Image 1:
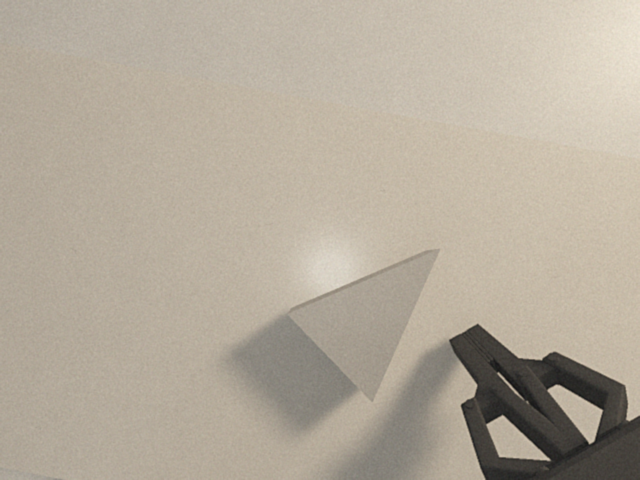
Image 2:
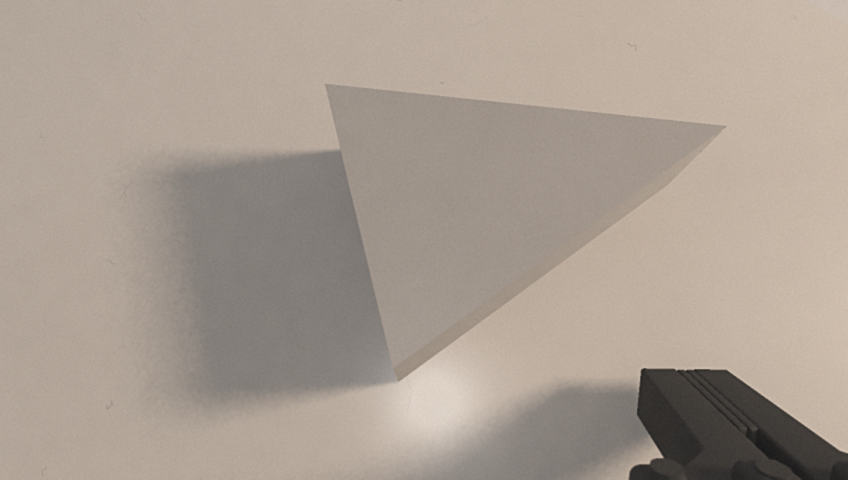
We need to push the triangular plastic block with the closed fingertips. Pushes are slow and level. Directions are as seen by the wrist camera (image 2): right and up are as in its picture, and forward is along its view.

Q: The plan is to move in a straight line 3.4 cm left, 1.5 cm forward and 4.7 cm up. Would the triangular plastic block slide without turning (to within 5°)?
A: No.

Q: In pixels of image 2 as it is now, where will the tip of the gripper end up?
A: (513, 180)

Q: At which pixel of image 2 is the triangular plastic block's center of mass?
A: (477, 211)

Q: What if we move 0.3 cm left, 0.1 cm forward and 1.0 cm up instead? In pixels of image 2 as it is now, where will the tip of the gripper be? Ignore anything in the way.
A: (666, 344)

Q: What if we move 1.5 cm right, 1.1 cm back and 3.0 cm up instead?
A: (784, 256)
